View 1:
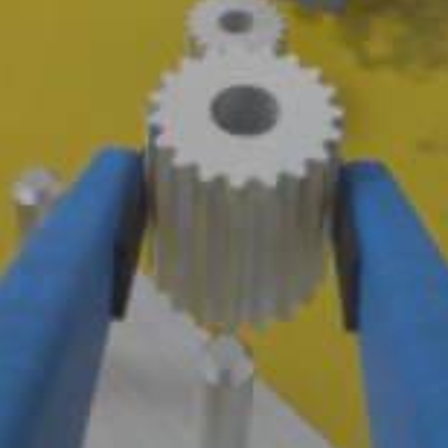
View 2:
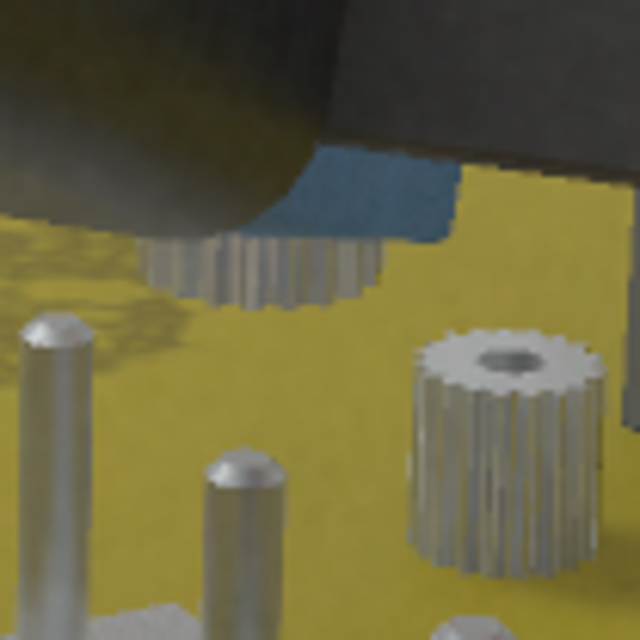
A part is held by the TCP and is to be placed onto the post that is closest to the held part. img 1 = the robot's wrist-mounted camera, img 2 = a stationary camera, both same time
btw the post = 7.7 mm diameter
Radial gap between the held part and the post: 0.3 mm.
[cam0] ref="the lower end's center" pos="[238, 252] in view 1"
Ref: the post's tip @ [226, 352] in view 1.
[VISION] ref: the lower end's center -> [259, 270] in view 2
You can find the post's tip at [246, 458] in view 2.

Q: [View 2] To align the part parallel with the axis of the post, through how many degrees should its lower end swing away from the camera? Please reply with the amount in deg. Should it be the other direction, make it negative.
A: 0
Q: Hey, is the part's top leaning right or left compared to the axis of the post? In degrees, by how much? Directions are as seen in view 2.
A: 0°
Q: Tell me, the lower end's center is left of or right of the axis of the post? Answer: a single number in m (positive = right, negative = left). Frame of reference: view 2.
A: 0.001
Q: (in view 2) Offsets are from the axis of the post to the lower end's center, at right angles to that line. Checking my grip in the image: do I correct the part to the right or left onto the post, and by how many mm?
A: Left, 1 mm
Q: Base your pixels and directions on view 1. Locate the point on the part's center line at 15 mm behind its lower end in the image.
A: [242, 163]
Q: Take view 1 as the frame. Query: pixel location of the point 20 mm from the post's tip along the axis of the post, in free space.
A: [231, 246]
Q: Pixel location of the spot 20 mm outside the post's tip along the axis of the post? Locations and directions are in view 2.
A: [251, 259]
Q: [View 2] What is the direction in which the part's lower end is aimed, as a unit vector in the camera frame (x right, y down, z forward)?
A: [-0.03, 0.96, 0.27]
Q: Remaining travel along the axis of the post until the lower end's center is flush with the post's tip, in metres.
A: 0.019 m
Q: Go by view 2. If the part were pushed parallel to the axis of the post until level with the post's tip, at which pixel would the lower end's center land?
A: [254, 460]
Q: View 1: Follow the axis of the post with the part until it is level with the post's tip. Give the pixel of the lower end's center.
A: [233, 354]
